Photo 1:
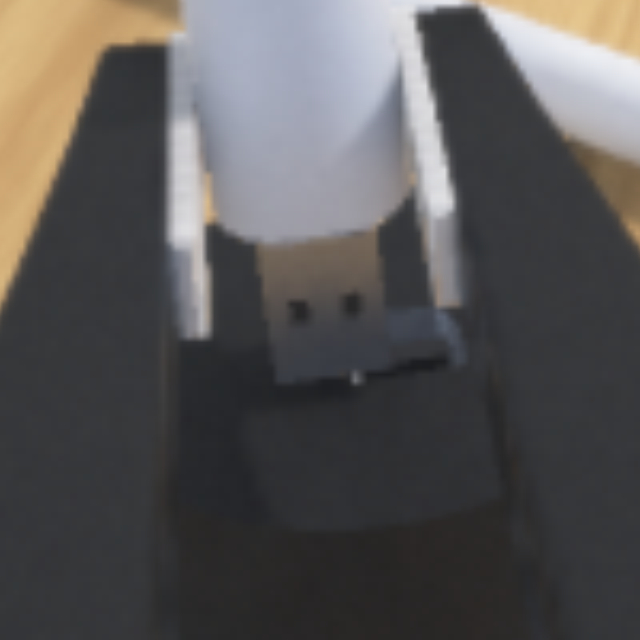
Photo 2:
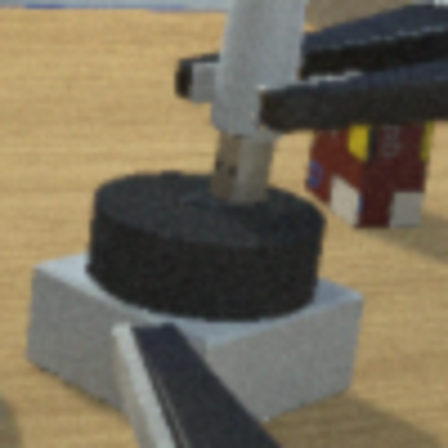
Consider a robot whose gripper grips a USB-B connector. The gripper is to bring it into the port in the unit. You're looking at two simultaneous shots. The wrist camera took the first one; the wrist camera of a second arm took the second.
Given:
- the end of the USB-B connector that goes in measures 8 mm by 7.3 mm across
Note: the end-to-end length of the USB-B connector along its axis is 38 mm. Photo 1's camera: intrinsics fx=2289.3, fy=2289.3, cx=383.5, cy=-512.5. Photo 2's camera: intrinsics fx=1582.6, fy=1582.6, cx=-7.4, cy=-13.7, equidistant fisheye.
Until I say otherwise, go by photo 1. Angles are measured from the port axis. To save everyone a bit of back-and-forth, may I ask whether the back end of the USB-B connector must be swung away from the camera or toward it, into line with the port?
Away

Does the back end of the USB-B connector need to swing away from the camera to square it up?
Yes

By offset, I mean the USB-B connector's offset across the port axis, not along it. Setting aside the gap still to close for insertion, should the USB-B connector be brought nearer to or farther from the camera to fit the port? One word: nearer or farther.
farther

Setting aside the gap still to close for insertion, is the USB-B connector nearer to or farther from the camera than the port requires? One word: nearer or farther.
nearer
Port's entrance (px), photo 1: (403, 341)
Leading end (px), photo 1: (331, 345)
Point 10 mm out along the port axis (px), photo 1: (391, 215)
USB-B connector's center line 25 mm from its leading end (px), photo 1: (289, 27)
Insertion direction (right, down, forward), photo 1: [0.08, 0.97, 0.24]
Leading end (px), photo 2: (234, 197)
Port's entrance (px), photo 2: (204, 200)
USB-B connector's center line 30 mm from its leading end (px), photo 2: (263, 28)
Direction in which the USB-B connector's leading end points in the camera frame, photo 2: [-0.13, 0.98, 0.17]
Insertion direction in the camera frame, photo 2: [-0.08, 0.98, 0.18]
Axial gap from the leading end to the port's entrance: 0.0018 m
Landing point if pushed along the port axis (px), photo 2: (233, 207)
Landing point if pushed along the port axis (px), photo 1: (333, 368)

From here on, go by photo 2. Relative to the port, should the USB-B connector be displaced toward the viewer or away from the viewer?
Away from the viewer
